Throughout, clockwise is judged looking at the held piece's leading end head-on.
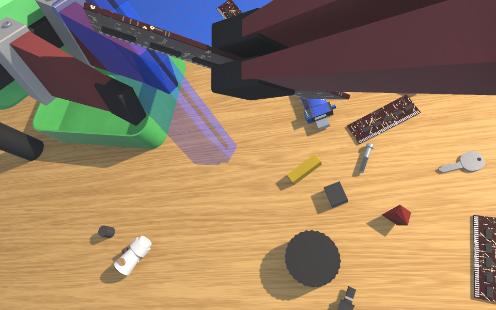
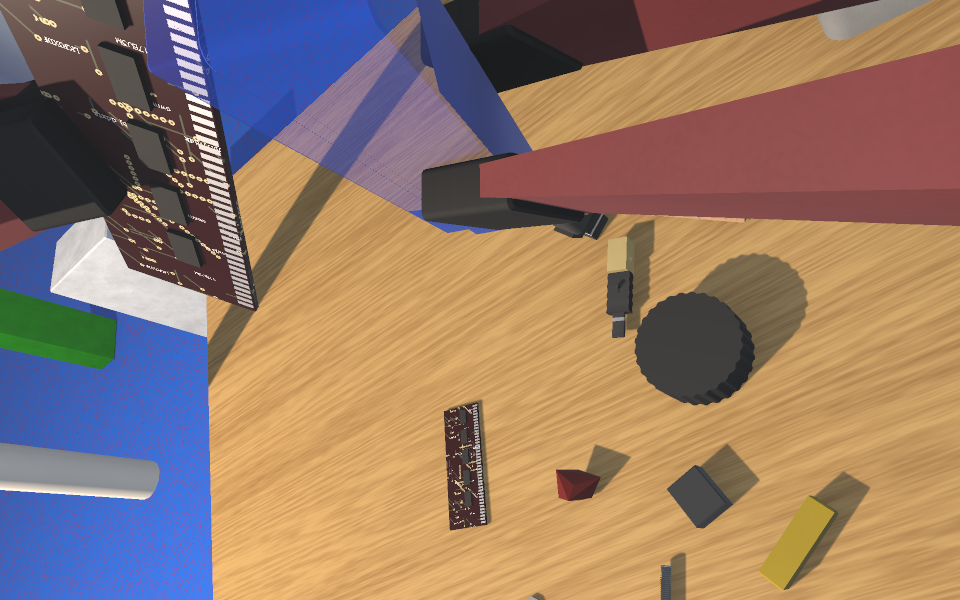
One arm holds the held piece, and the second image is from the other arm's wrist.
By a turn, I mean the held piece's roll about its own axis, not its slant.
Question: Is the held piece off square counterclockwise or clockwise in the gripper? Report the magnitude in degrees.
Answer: counterclockwise, 12°
